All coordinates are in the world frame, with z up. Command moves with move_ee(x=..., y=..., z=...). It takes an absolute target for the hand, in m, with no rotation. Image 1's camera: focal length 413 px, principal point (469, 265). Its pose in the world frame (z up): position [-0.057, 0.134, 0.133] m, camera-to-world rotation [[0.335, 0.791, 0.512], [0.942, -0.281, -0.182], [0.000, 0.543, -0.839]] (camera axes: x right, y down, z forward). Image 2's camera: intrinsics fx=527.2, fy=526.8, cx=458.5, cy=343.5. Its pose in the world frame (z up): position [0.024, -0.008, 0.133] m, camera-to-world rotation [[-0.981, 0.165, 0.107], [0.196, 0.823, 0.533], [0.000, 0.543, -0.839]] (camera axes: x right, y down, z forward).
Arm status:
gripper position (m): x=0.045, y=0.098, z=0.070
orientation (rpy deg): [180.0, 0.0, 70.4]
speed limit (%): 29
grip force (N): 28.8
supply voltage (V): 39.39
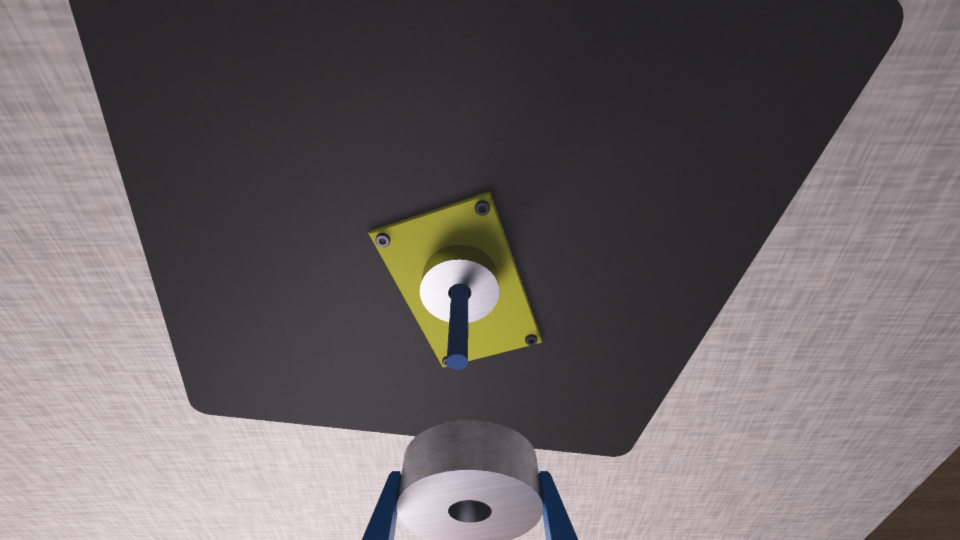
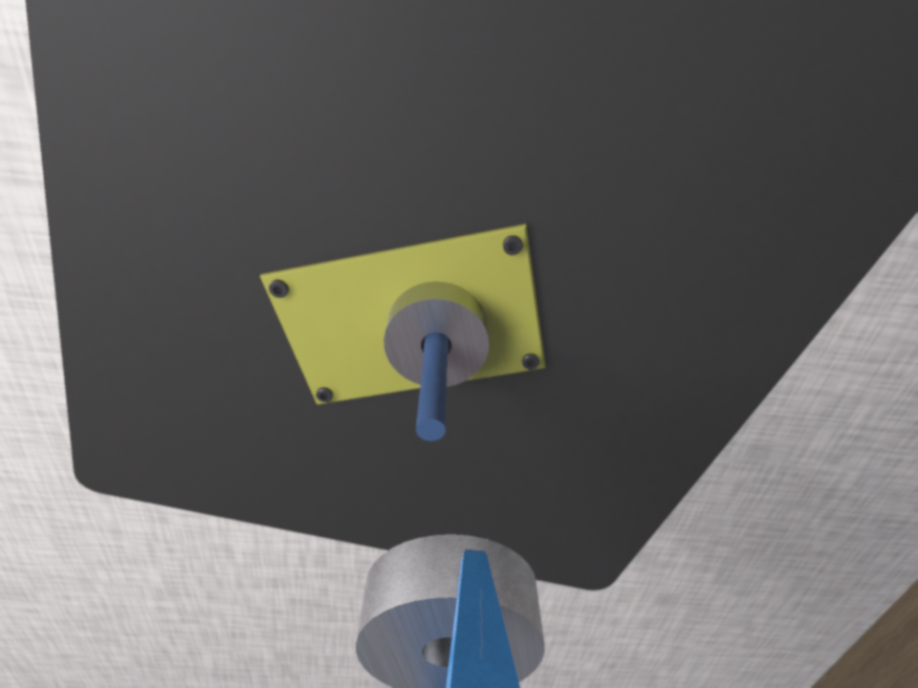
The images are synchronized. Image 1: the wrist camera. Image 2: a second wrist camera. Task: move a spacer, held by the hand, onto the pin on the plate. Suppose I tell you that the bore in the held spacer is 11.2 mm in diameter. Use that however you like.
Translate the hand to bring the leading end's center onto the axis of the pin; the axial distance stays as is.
move_ee(x=0.050, y=0.091, z=0.070)
